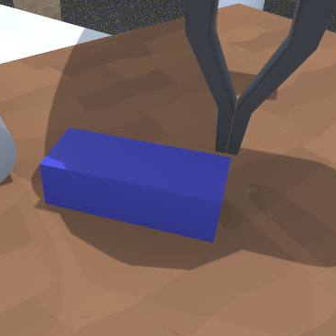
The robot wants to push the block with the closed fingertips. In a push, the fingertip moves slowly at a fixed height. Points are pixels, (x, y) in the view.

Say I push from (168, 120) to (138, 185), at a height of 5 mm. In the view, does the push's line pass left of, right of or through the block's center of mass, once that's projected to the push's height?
Through it

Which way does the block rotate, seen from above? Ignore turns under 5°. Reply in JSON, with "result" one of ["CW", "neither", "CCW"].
{"result": "neither"}
